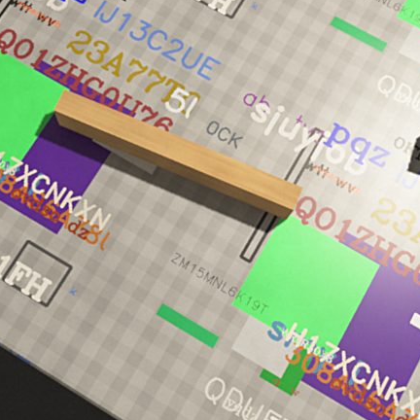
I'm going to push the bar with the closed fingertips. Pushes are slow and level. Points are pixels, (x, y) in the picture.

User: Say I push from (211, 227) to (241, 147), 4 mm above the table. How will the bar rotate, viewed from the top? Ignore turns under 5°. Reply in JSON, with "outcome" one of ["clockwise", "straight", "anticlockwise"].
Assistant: {"outcome": "anticlockwise"}
